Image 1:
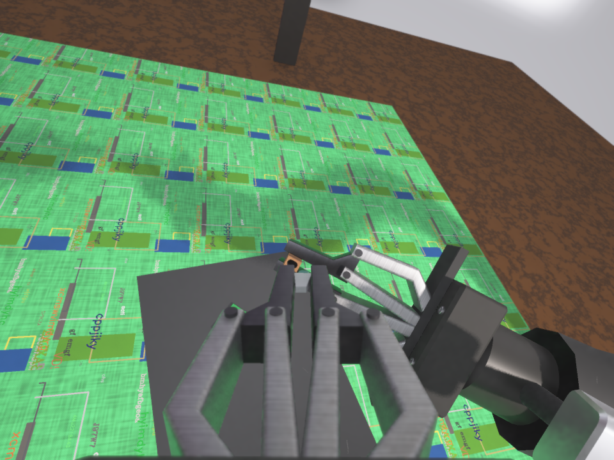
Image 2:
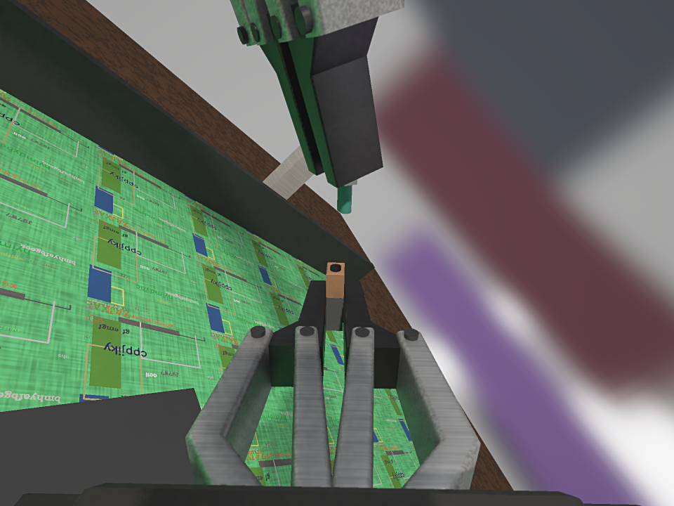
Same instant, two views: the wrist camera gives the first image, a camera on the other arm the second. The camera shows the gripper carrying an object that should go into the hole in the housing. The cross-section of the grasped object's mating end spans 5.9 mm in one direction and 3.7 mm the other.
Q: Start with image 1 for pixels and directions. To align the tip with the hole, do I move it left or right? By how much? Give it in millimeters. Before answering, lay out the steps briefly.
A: Tip at [303, 273], hole at [292, 264]
Gap along the axis ≈ 25.1 mm
Pushed straight in, it lands at [303, 265]
Its miss has a component of 11.3 px right
Scale that way ≈ 1.72 px/mm
Offset = 11.3 / 1.72 = 6.6 mm
Final answer: left, 6.6 mm
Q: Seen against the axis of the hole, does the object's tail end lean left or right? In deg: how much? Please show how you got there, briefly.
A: Tip at [303, 273]
30 mm back along its center line: [301, 287]
If it were straight, that would be at [303, 288]
The difference has a component of 2.3 px left
At about 2.43 px/mm, that's 2.3 / 2.43 = 0.9 mm
Its tail end leans asin(0.9 / 30) = 2° that way, so its tip points right
Final answer: left, 2°
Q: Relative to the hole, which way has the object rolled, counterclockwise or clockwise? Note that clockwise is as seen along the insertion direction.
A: counterclockwise
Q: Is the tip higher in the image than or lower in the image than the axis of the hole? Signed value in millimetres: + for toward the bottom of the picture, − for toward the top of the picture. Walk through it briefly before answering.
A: Tip at [303, 273], hole at [292, 264]
Gap along the axis ≈ 25.1 mm
Pushed straight in, it lands at [303, 265]
Its miss has a component of 1.1 px toward the bottom of the picture
Scale that way ≈ 1.7 px/mm
Offset = 1.1 / 1.7 = 0.6 mm
Final answer: 0.6
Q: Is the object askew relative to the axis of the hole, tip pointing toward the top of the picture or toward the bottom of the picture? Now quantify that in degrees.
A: down, 1°
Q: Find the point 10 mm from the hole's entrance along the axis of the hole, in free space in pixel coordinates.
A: [291, 267]
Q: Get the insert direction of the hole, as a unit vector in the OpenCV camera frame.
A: [-0.01, -0.08, 1.00]
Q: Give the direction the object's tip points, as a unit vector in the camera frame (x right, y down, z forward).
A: [0.03, -0.06, 1.00]
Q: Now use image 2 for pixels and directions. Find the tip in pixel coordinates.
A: [344, 211]
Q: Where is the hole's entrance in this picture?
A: [335, 267]
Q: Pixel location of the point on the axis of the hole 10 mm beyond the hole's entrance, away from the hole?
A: [336, 244]
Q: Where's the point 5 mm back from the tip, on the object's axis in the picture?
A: [344, 196]
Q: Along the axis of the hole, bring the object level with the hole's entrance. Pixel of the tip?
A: [342, 276]
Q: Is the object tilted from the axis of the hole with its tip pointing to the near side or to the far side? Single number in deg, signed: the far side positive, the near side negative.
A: -2
